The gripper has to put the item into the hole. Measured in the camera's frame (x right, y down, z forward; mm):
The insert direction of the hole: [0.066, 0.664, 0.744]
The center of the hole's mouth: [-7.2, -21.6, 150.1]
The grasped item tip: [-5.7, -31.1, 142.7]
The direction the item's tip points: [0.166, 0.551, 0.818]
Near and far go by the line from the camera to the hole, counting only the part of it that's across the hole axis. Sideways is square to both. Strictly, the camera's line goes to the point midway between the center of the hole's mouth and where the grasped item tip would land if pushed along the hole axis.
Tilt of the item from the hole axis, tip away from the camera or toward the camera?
Away
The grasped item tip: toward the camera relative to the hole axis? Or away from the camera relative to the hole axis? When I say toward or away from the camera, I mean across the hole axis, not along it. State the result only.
Away
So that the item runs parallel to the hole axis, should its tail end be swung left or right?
Right
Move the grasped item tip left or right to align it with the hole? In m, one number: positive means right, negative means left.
-0.002
